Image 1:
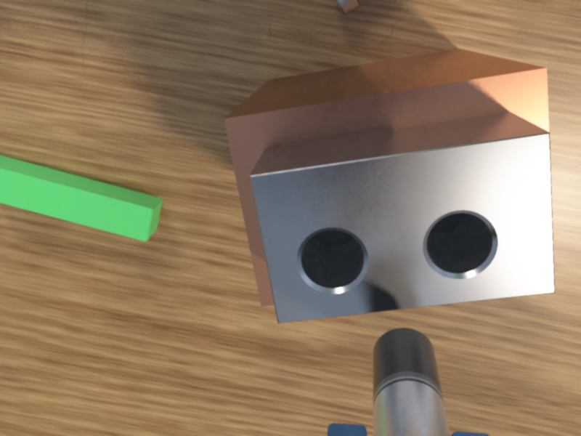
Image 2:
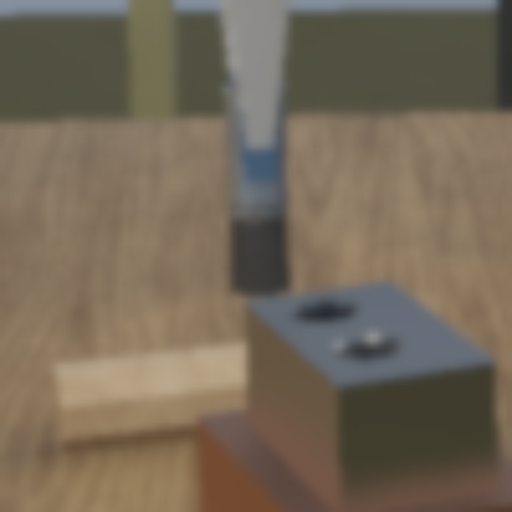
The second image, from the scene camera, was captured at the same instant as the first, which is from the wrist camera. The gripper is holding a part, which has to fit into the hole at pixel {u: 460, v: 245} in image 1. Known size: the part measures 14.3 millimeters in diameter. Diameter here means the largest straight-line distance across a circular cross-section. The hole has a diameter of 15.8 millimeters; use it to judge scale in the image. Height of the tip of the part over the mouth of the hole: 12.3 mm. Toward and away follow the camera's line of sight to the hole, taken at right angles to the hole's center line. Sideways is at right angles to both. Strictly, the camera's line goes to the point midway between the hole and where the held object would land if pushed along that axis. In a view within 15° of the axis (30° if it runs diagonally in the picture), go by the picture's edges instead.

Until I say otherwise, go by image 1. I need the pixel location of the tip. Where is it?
(403, 353)

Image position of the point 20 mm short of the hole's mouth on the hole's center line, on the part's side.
(479, 279)

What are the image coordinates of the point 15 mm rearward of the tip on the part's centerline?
(407, 391)

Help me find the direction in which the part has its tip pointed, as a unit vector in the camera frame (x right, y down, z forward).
[0.13, -0.31, 0.94]

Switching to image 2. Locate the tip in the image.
(261, 290)

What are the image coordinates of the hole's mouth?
(368, 347)

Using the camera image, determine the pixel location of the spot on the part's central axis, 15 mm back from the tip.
(259, 229)

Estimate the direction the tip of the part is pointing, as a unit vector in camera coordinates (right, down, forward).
[0.00, 0.98, 0.18]

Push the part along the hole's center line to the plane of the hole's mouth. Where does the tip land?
(262, 338)

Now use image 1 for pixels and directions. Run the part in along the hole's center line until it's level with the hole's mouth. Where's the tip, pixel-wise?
(398, 328)

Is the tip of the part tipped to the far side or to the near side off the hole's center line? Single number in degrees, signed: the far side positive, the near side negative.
+1

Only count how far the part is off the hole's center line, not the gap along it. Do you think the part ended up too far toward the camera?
No

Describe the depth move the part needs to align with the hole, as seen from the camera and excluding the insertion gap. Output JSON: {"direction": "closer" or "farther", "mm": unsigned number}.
{"direction": "closer", "mm": 17}

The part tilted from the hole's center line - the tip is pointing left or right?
Right

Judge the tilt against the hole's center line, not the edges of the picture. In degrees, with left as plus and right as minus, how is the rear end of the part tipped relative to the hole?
+3°

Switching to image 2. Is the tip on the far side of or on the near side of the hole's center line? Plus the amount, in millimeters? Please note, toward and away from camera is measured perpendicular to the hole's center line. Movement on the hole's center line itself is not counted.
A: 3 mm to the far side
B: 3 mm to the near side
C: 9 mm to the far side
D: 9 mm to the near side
C

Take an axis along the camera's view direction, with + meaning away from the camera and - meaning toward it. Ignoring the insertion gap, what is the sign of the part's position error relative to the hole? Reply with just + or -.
+

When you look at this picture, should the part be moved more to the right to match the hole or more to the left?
right

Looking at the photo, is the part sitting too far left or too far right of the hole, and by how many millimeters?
Too far left, 25 mm
